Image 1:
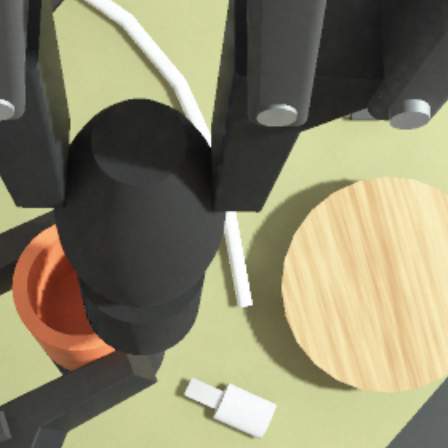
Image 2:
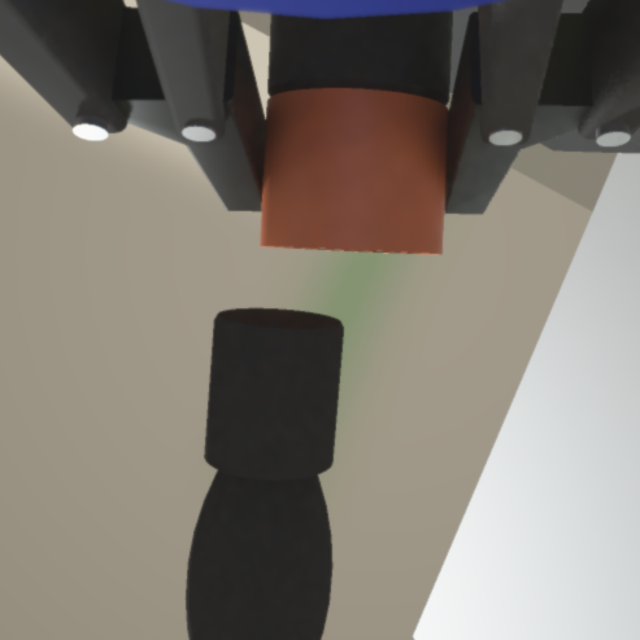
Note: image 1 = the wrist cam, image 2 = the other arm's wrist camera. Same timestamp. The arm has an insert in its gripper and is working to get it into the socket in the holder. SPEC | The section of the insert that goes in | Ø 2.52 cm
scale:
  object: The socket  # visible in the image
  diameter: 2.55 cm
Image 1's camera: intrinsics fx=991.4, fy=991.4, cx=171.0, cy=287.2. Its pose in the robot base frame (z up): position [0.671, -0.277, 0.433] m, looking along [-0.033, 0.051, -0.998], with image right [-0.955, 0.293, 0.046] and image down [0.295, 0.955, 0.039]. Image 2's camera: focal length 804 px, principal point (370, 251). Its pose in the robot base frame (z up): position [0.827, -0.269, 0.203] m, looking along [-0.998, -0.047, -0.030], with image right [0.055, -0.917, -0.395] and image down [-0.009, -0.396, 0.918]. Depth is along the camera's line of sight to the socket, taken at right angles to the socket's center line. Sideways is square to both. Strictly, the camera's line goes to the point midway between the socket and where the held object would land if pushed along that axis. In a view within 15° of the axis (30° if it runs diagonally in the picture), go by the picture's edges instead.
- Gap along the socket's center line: 14 mm
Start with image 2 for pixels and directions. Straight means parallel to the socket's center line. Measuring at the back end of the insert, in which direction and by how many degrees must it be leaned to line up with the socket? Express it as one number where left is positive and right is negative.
-1.9°
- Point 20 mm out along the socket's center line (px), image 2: (346, 362)
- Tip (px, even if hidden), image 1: (141, 300)
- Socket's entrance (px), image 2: (351, 250)
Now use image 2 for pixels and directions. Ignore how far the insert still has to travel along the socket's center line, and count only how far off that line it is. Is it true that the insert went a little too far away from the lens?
Yes
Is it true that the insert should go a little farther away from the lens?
No
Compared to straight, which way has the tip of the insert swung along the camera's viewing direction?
Toward the camera
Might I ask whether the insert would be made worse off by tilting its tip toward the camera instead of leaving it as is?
Yes
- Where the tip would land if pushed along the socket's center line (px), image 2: (283, 248)
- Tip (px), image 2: (280, 317)
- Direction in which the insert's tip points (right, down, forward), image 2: [0.08, -0.99, -0.06]
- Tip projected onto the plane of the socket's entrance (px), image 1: (147, 317)
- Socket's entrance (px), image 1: (80, 283)
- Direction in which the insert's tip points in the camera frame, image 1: [-0.02, 0.29, 0.96]
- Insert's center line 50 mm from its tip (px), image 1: (140, 218)
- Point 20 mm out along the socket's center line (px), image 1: (67, 254)
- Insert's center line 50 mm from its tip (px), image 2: (260, 567)
